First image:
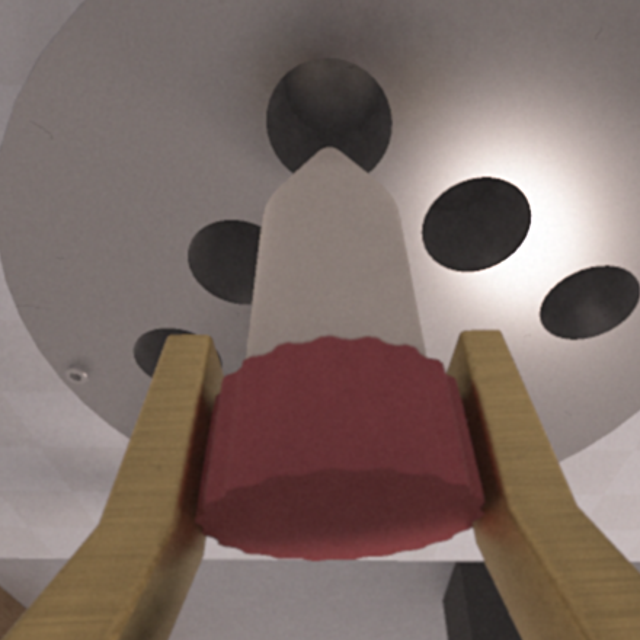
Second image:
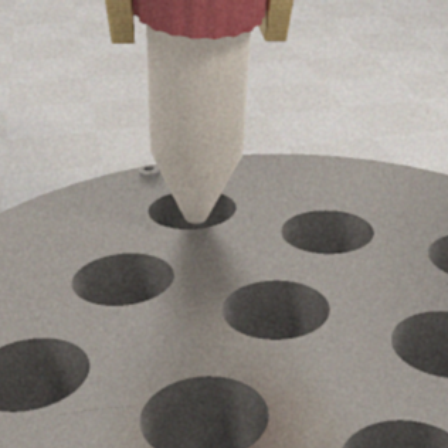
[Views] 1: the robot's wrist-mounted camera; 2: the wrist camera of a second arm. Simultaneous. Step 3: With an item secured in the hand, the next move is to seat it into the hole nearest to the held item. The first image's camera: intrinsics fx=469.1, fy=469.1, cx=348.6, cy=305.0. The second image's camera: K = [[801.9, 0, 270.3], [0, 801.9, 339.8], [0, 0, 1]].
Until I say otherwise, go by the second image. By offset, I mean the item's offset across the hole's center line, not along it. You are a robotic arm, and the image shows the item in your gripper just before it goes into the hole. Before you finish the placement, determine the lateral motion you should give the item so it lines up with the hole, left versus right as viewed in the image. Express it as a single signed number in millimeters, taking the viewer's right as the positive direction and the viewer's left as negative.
-0.8 mm

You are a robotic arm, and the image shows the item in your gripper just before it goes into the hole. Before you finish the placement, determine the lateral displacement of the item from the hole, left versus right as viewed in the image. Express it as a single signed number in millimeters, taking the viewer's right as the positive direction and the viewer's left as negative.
+0.8 mm

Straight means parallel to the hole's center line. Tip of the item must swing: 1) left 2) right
2

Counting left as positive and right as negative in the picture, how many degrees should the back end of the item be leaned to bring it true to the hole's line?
4°

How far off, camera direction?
6.8 mm too close to the camera.

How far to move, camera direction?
6.8 mm away from the camera.

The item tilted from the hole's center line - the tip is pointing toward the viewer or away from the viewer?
Away

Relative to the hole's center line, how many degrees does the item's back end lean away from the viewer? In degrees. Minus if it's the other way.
-9

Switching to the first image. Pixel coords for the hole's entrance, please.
(329, 127)

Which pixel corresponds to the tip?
(329, 160)

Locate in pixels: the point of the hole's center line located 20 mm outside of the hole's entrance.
(325, 166)

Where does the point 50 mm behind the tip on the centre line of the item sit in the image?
(336, 347)

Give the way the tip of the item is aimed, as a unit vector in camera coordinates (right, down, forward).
[-0.05, -0.75, 0.66]

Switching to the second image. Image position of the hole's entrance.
(192, 208)

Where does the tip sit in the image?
(195, 217)

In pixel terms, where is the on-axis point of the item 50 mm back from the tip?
(198, 51)

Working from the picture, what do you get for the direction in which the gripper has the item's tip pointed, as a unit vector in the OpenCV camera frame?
[-0.08, 0.72, 0.69]

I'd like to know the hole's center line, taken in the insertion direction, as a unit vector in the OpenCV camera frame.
[0.01, 0.81, 0.58]

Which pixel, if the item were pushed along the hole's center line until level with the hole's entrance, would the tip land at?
(195, 219)

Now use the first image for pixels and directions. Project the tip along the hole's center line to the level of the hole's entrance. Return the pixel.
(329, 159)
